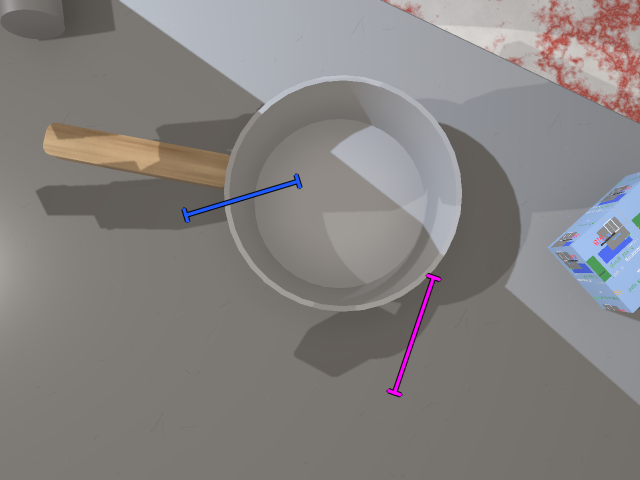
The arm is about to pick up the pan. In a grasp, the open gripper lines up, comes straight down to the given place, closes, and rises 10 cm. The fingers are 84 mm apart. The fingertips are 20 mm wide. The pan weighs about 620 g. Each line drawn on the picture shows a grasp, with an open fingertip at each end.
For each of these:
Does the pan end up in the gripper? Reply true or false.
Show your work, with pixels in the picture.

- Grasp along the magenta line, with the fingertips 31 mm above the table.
Open fingertips: (394, 392) and (433, 277)
Way in: a finger hits the pan at (428, 272).
Answer: false
